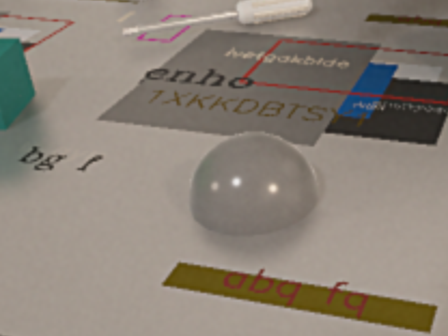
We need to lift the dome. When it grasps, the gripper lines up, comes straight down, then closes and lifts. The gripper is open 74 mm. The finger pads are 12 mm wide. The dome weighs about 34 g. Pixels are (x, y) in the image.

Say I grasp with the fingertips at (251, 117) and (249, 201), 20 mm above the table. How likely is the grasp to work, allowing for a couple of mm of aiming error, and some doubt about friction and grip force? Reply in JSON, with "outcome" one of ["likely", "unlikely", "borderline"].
{"outcome": "borderline"}
